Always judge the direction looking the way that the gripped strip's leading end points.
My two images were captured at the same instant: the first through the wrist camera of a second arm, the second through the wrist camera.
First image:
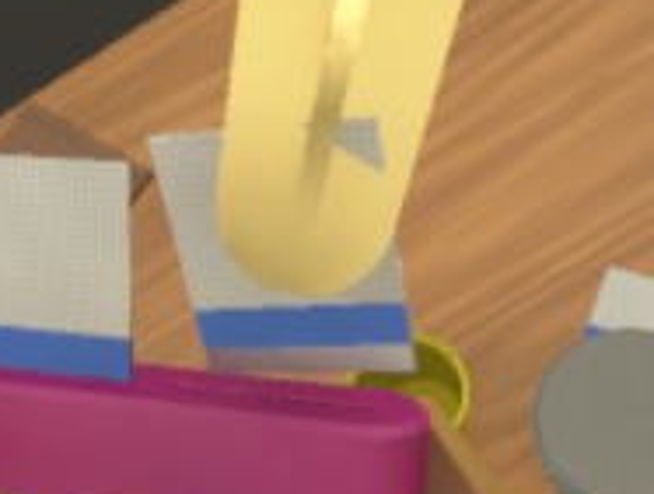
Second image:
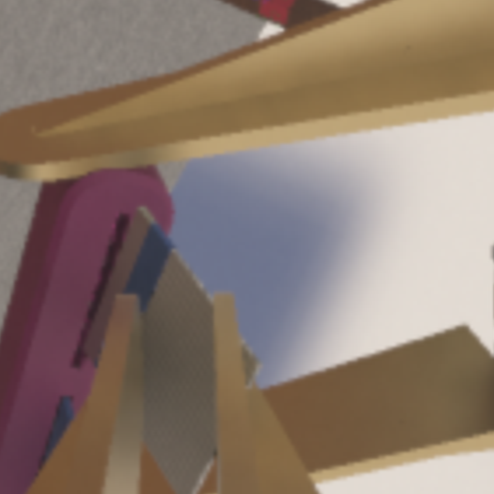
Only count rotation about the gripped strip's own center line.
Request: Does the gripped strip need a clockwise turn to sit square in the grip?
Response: no
